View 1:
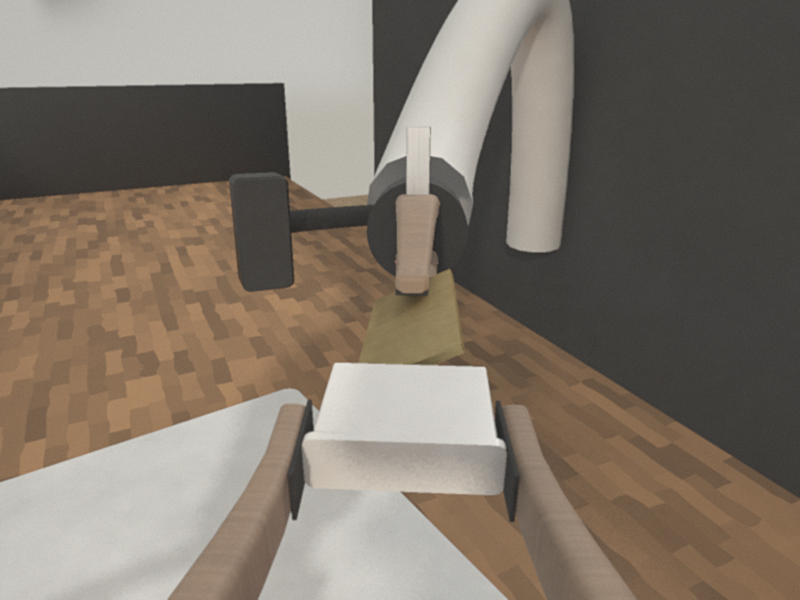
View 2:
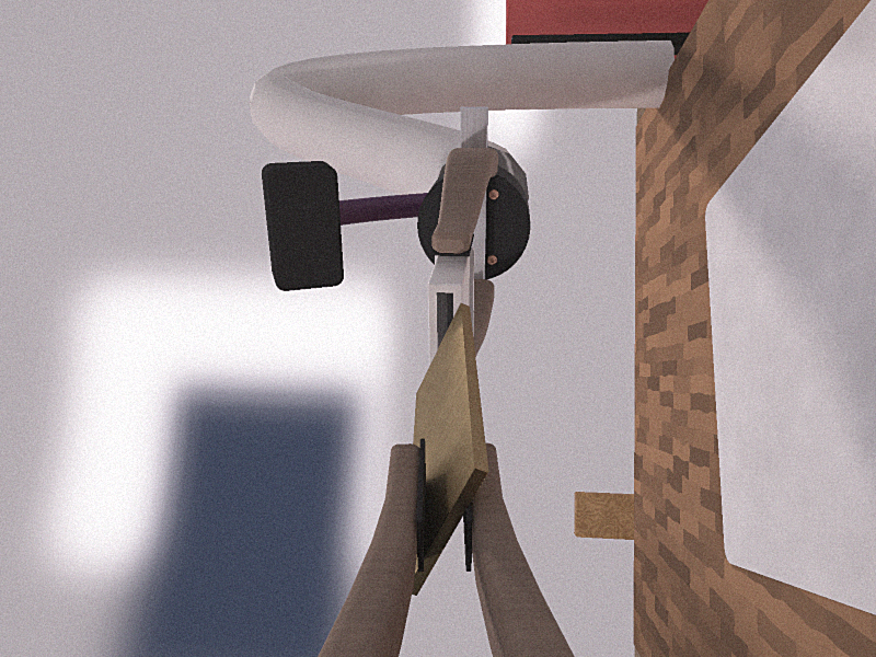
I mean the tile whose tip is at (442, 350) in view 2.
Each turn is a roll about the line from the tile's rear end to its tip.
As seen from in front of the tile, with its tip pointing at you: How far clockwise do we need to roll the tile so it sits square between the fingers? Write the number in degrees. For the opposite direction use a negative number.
24
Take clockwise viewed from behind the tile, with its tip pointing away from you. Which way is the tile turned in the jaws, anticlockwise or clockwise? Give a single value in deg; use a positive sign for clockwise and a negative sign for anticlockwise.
24
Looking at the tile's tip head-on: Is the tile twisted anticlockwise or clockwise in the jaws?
Anticlockwise
